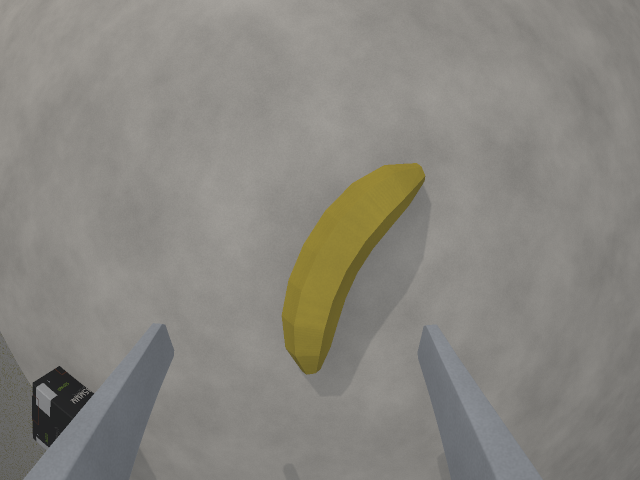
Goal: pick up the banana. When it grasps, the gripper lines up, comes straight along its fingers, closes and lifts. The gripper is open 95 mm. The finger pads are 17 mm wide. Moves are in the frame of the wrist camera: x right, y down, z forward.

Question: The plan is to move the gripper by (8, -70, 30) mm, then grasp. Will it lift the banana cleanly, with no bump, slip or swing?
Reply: No.
